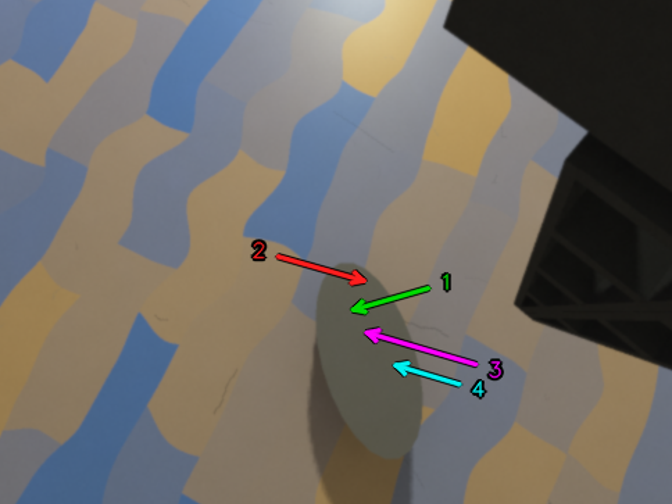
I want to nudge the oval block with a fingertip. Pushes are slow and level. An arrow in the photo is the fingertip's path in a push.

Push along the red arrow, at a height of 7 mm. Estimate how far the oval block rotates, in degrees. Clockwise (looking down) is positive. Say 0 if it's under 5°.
25
